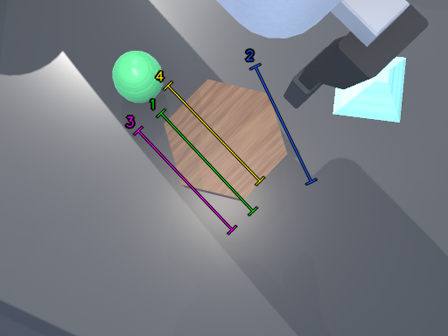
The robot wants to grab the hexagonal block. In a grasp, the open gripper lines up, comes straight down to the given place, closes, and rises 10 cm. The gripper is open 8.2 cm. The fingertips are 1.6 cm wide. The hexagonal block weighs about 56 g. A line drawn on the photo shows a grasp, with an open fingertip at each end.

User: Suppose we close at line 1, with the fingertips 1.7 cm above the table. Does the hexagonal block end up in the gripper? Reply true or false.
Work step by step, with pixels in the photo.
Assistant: Open fingertips: (160, 113) and (252, 211)
Way in: clear.
The fingers overlap it by 1.0 cm from their tips.
Width at the pads: 6.3 cm
Once gripped, the pads press on it head-on.
Weight: about 56 g
Center of mass: (225, 143), 1.7 cm horizontally from the middle of where it's gripped
The pads can hold that.
Answer: true
